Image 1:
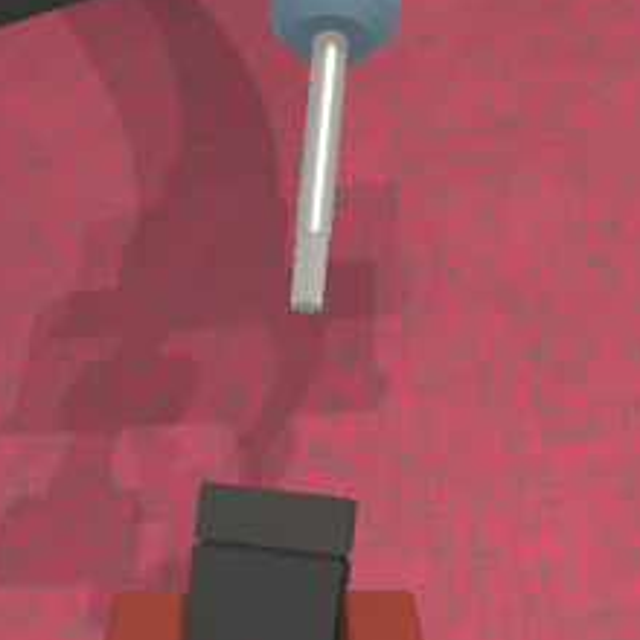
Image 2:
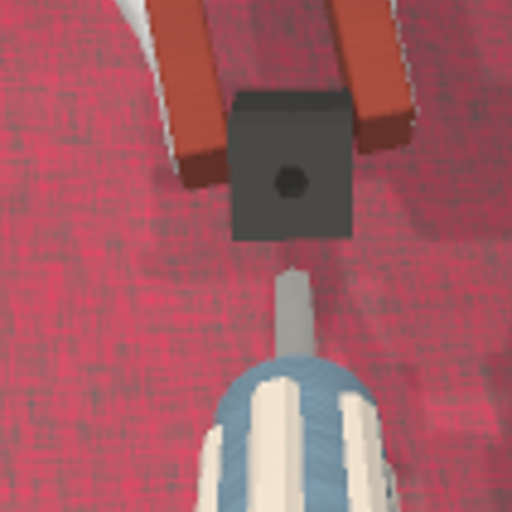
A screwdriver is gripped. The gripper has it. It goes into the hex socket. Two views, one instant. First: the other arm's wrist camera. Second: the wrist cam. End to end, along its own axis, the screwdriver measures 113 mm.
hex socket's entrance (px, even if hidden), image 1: (283, 492)
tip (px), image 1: (306, 308)
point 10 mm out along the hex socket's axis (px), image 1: (292, 416)
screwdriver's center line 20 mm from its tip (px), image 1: (319, 168)
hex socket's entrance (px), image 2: (291, 182)
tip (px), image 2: (293, 283)
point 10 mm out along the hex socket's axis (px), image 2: (289, 202)
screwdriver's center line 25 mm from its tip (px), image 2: (295, 365)
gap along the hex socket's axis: 25.7 mm
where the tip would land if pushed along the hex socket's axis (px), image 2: (297, 226)
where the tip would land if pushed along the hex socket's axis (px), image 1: (284, 494)
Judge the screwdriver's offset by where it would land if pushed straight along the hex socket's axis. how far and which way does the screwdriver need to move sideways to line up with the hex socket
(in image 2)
1.5 mm left
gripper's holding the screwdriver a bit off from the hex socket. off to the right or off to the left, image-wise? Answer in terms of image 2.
to the right
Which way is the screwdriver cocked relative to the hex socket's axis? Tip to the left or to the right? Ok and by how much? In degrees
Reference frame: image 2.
2° left
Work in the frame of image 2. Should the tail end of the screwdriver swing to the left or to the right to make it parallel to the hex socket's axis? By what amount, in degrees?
2° left
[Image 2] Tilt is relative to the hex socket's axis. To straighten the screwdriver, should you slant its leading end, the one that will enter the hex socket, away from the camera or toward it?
away
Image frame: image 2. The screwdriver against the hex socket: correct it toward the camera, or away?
toward the camera
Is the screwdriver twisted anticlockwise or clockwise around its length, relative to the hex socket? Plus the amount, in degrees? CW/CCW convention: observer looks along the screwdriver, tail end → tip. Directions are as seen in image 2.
Unclear from this view: probably between 41° clockwise and 7° clockwise. I'd look again from closer, or from another side.
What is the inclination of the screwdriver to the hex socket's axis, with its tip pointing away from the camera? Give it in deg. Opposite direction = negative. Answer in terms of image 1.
-4
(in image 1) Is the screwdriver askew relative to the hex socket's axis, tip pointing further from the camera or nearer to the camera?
nearer
